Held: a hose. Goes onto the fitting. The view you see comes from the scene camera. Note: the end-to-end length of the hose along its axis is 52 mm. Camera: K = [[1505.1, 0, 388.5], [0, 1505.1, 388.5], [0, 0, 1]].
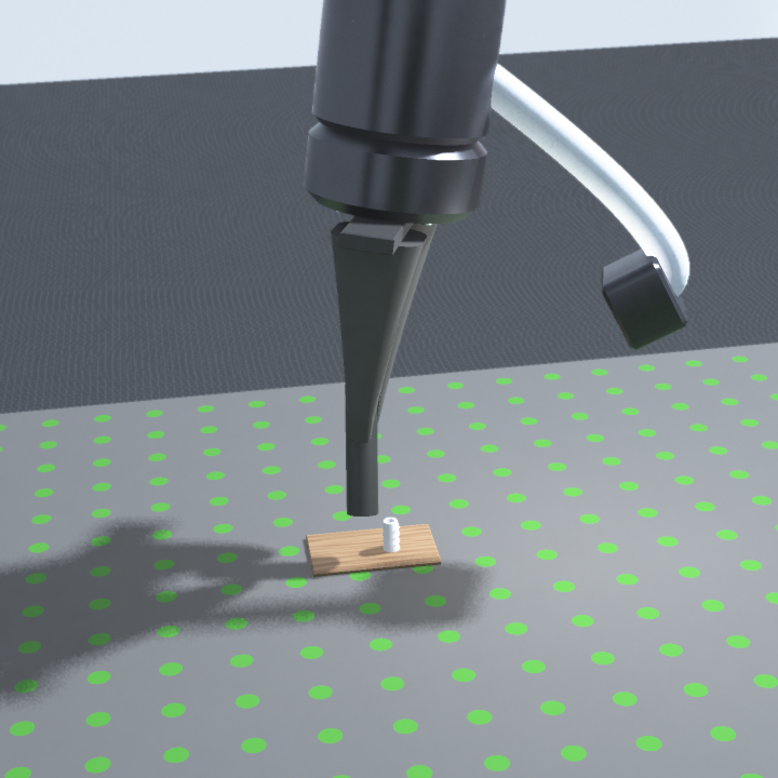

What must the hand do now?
Tilt the hose's tail end 18.8° closer to the camera, pivoting on its bottom. Shift the hose 11.1 mm right and 6.0 mm farther from the camera. Then guide it straight on.
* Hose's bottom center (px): (362, 514)
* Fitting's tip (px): (390, 520)
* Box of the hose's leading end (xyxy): [346, 511, 378, 516]
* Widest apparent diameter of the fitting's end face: 13 px
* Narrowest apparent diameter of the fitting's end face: 6 px
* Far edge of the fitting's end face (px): (390, 517)
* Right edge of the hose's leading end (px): (378, 513)
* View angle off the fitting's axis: 61.7°
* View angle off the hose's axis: 80.8°
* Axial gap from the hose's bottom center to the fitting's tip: 6.7 mm
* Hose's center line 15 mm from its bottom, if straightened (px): (361, 480)
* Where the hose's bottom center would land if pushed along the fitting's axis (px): (363, 528)
